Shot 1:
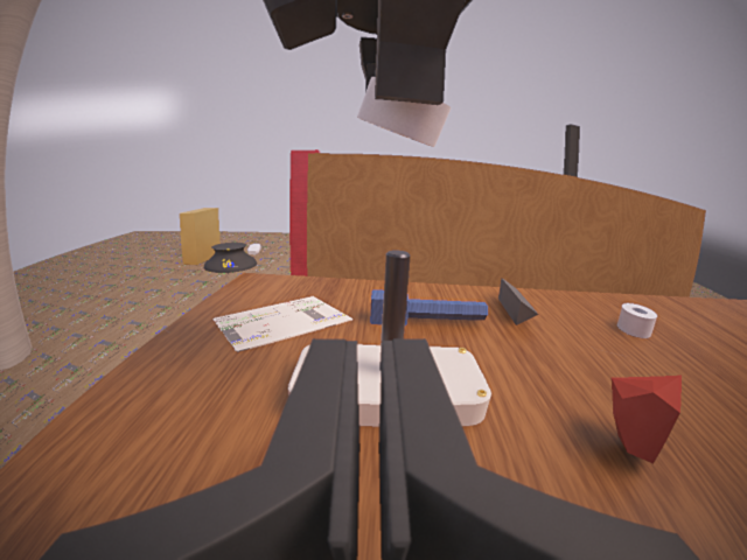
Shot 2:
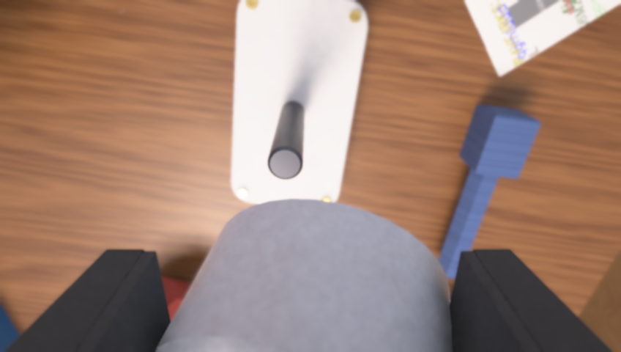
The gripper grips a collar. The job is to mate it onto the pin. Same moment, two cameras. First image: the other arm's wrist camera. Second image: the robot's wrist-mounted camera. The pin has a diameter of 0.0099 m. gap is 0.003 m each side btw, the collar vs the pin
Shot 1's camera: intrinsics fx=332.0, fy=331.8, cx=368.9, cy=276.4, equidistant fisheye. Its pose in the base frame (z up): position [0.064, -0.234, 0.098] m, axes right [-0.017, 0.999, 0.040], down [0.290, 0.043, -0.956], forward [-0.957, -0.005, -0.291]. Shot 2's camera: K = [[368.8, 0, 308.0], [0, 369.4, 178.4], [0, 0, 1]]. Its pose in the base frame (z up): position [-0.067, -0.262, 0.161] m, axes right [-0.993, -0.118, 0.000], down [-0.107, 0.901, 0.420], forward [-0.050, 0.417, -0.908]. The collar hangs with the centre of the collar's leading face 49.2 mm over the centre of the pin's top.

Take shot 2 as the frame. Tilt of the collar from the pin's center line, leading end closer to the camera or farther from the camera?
Closer

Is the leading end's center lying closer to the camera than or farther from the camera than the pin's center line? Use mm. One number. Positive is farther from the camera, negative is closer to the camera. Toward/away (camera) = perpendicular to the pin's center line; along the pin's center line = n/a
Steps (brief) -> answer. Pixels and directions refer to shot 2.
Shot 2: leading end at [326, 281], pin at [285, 164]
Shot 1: leading end at [395, 131], pin at [398, 252]
Let g be the gap along the axis, d the offset away from shot 2's camera, and s the offset to the right in shot 2
s ≈ 8.8 mm
In shot 2 it looks 16.1 mm out along the axis: 0.39 g + 0.92 d - 0.1 s = 16.1
In shot 1 it looks 49.8 mm out along the axis: 0.98 g + 0.03 d + 0.21 s = 49.8
Solving: g = 49.0 mm, d = -2.3 mm
Final answer: -2.3
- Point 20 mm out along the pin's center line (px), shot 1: [401, 202]
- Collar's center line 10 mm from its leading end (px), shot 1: [404, 109]
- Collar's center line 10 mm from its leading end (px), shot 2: [310, 347]
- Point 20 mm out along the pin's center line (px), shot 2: [279, 199]
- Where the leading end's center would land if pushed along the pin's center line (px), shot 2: [318, 158]
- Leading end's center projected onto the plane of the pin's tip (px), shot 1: [390, 247]
